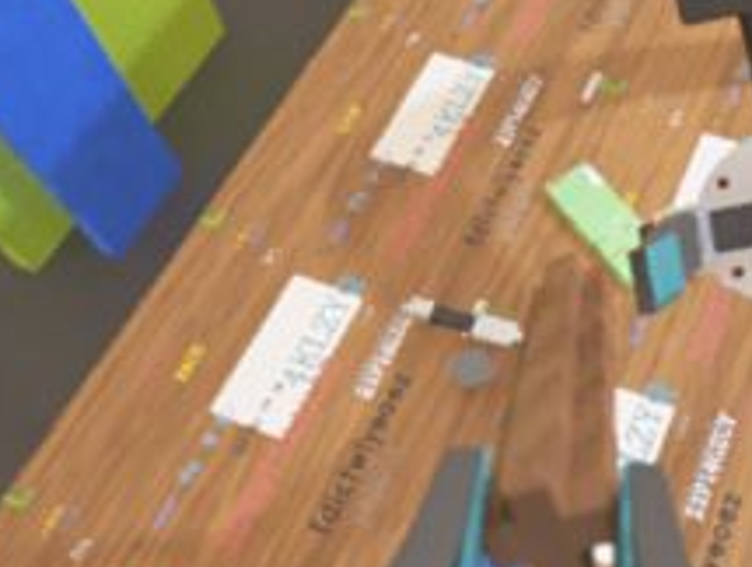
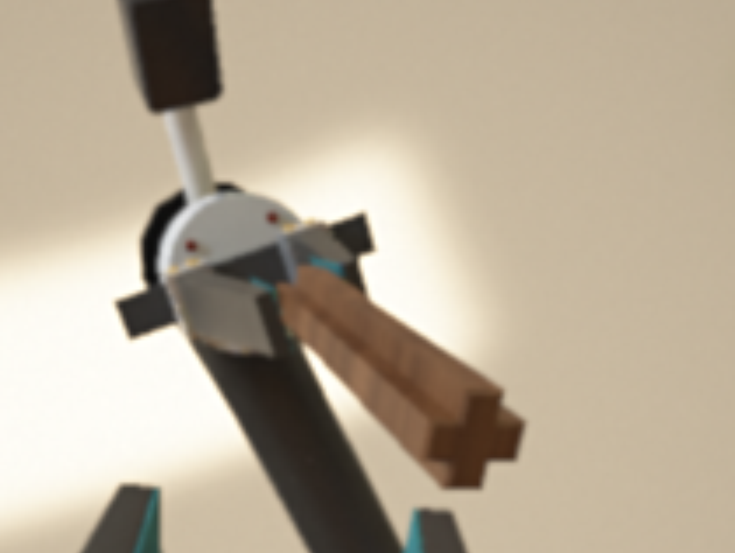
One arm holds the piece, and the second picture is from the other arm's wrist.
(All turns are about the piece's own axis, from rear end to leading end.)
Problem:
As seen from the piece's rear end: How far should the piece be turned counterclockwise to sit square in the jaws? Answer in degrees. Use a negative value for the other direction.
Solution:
-24

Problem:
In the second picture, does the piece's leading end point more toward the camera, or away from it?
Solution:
toward

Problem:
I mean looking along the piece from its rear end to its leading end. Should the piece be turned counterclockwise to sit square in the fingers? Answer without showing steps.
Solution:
no

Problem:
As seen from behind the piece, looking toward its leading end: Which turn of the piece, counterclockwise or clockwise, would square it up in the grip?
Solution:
clockwise
